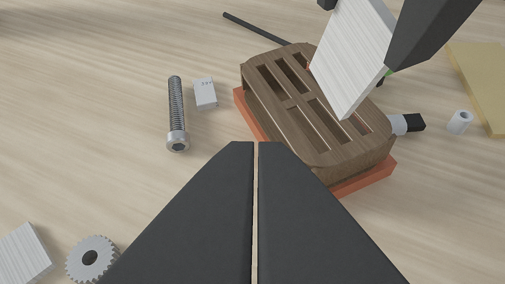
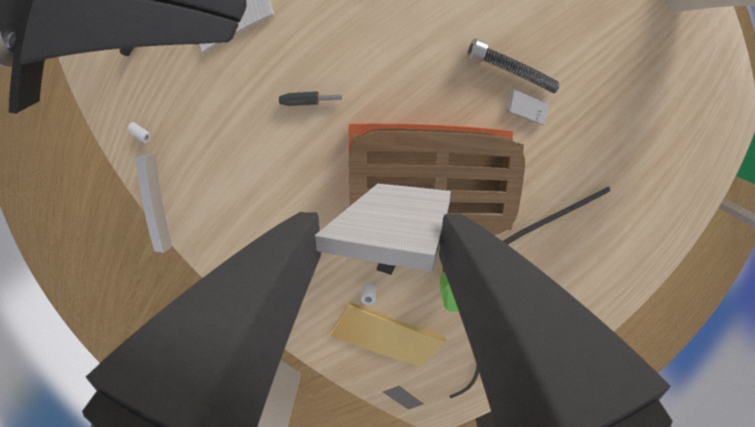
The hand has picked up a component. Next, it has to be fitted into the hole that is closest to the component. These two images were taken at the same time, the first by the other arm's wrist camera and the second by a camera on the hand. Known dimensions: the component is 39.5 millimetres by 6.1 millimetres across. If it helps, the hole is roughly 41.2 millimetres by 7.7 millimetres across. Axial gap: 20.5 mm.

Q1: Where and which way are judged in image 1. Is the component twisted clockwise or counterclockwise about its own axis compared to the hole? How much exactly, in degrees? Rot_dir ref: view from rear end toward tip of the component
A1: 0°

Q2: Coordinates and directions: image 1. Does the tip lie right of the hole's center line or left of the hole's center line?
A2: Left

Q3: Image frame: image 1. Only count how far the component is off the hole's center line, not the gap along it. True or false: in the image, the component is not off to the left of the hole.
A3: False

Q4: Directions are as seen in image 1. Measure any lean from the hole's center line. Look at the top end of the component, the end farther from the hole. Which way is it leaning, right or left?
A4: Right

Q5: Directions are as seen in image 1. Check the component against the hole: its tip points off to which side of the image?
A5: Left

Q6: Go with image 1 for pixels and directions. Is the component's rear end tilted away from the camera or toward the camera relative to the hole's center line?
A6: Toward

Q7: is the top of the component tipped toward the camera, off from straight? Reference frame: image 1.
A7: yes

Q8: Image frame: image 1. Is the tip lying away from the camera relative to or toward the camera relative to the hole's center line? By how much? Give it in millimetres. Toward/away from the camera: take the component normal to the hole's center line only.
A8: Away, 3.5 mm

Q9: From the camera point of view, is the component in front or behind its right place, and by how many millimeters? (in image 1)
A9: Behind, 3.5 mm

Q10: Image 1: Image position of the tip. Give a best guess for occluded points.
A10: x=327, y=92

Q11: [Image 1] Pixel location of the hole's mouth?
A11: x=328, y=119

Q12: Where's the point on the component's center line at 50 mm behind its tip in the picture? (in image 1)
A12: x=361, y=36

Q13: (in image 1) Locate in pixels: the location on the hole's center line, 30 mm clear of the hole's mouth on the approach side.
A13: x=335, y=85

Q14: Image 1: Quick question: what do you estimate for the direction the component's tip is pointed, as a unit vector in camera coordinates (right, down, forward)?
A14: [-0.09, 0.37, 0.92]

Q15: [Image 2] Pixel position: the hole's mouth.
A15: x=401, y=183

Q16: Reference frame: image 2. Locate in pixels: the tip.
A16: x=413, y=192

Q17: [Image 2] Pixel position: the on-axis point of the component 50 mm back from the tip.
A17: x=386, y=230

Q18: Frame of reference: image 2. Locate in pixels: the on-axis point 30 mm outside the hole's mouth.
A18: x=405, y=198

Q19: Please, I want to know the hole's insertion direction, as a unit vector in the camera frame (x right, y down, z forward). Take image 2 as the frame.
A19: [0.02, -0.35, 0.94]

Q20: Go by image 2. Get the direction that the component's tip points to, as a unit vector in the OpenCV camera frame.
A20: [0.31, -0.35, 0.88]

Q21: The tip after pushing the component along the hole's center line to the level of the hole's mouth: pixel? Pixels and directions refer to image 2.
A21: x=409, y=183

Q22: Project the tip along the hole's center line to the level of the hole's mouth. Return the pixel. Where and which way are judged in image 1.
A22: x=323, y=114
